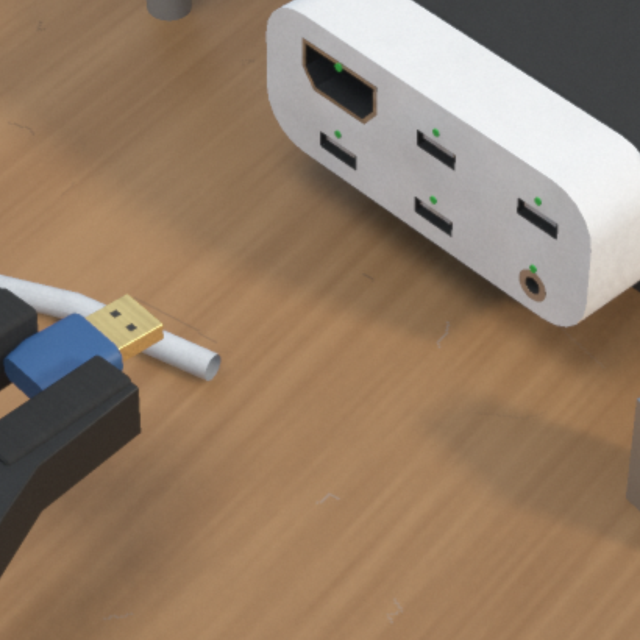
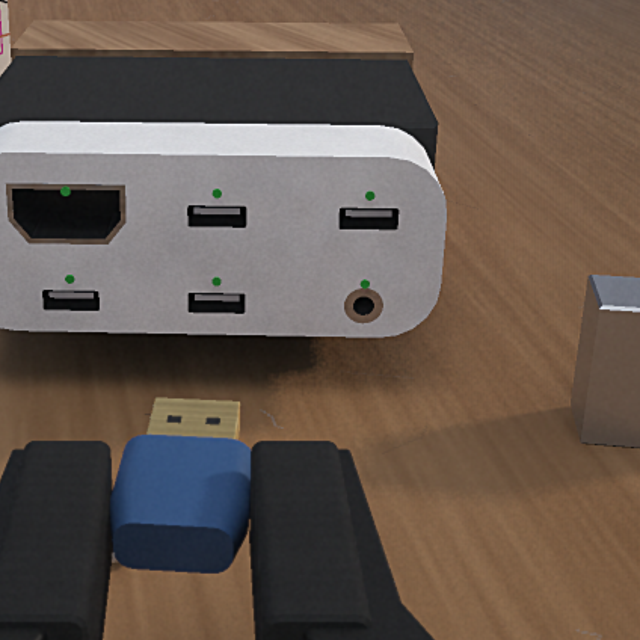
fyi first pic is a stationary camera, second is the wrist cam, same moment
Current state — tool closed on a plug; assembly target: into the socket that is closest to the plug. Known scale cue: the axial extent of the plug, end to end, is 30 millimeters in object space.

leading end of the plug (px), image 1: (146, 316)
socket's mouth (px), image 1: (435, 150)
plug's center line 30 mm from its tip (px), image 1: (26, 383)
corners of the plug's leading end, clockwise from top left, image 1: (127, 292), (163, 323), (164, 339), (128, 308)
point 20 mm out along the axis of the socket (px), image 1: (371, 190)
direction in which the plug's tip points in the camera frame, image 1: [0.71, -0.44, 0.55]
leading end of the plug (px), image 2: (197, 412)
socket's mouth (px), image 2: (217, 216)
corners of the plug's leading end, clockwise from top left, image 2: (155, 396), (240, 400), (240, 428), (155, 424)
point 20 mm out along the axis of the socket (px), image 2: (213, 254)
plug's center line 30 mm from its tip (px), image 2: (173, 546)
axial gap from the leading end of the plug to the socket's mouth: 84.4 mm
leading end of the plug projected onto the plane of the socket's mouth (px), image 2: (216, 200)
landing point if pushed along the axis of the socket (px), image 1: (436, 137)
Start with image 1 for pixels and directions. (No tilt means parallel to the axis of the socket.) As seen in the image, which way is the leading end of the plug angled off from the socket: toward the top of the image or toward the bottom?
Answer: bottom
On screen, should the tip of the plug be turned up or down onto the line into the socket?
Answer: up
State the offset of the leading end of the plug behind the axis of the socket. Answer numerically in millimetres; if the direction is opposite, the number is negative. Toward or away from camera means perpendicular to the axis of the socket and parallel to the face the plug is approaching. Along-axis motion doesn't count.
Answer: -2.8
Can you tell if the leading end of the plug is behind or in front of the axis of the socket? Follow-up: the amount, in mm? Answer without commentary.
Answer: in front, 2.8 mm
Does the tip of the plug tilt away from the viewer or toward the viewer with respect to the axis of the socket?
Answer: toward
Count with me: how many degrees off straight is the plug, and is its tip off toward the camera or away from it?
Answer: 2.0 degrees, toward the camera.
